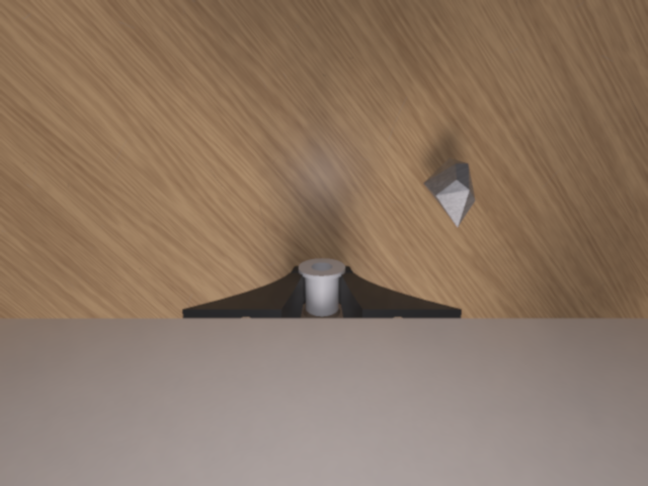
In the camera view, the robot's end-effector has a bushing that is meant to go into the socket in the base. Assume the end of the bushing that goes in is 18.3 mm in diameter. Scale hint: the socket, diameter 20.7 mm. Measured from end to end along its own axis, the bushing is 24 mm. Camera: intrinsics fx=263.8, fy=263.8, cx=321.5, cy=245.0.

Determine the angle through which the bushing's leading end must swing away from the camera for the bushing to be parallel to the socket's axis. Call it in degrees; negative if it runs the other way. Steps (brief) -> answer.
If it were straight, the bushing would be seen about 62° from end-on
It's seen about 59° from end-on
Its rear end leans 62 - 59 = 3° nearer to the camera, so its leading end points further from the camera
Answer: -3
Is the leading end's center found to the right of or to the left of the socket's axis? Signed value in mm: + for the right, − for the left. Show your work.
Leading end at (322, 307), socket at (321, 311)
Gap along the axis ≈ 1.9 mm
Pushed straight in, it lands at (322, 310)
Its miss has a component of 0.5 px to the right
Scale that way ≈ 1.79 px/mm
Offset = 0.5 / 1.79 = 0.3 mm
Answer: 0.3
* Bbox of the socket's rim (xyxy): [303, 302, 340, 320]
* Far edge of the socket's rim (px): (321, 302)
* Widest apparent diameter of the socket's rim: 37 px
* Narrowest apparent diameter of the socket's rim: 19 px
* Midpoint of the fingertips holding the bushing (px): (321, 280)
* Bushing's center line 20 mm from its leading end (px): (321, 274)
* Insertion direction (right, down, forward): [0.00, 0.97, 0.26]
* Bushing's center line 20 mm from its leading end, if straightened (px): (322, 273)
